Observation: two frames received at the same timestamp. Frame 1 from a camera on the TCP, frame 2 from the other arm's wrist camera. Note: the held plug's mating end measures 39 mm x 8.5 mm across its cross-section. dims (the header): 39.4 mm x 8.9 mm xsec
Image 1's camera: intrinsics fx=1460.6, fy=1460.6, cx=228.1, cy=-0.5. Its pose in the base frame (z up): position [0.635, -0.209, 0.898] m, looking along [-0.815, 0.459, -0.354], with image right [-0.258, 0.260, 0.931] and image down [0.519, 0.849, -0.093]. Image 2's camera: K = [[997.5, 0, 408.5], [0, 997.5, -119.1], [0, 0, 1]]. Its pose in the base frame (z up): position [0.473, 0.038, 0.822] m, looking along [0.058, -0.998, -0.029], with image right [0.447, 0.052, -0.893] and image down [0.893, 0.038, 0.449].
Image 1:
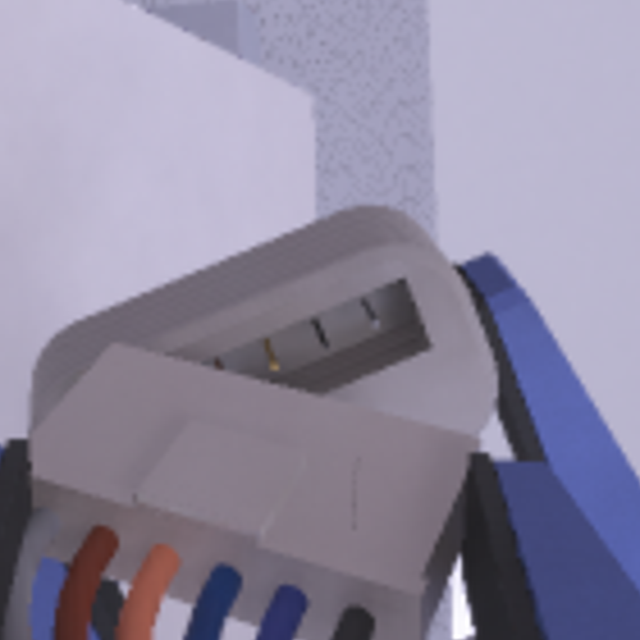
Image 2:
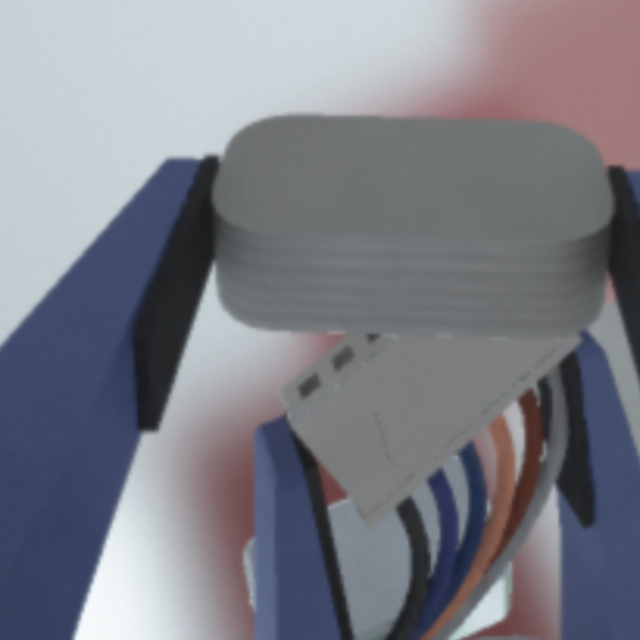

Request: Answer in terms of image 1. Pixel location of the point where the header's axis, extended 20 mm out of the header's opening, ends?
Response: (277, 471)
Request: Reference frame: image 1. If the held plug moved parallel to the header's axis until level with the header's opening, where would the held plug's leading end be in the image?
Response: (271, 368)
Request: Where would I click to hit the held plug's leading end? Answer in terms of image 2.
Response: (392, 316)
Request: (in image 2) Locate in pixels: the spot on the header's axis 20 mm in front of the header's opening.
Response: (409, 359)
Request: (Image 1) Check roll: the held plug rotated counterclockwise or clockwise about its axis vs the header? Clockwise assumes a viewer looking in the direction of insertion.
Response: clockwise
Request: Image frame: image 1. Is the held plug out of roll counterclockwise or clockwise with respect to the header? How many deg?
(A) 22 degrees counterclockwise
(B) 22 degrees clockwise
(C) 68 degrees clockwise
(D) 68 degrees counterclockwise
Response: B
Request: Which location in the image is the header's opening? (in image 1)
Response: (251, 383)
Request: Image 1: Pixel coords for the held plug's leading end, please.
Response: (289, 421)
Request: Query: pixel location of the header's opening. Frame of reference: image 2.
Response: (412, 247)
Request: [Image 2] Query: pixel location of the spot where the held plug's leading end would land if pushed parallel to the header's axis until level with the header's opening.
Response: (393, 244)
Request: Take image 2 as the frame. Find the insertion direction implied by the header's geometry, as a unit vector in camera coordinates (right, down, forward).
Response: [0.02, -0.95, -0.32]
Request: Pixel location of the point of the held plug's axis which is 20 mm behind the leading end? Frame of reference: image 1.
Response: (203, 556)
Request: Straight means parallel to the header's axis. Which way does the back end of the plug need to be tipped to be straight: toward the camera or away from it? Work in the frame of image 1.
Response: The back end needs to be tipped toward the camera.
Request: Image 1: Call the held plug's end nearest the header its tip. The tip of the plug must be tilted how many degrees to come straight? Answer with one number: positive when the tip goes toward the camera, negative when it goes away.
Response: -4°
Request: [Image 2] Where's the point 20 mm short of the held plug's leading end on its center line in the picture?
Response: (463, 408)
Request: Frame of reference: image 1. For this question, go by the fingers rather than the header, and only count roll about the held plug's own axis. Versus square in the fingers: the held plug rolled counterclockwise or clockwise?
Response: counterclockwise
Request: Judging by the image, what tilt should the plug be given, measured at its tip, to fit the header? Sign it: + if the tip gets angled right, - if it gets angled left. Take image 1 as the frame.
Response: -33°
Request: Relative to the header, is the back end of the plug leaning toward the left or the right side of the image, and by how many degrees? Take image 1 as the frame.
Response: Toward the left side, 33 degrees
